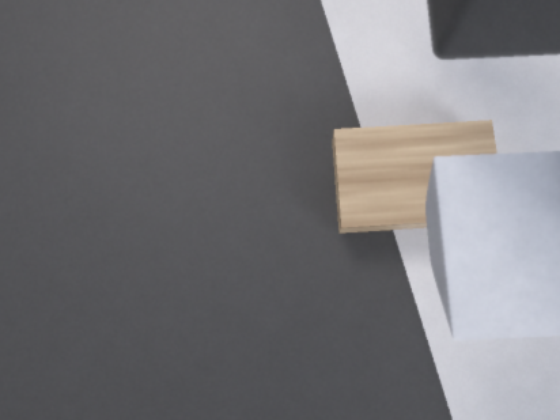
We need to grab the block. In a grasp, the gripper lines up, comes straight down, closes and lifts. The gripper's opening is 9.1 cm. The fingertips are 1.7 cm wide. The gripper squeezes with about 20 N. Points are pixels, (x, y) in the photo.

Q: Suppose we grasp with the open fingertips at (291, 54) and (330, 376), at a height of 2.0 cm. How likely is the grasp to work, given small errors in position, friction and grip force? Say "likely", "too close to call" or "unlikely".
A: unlikely
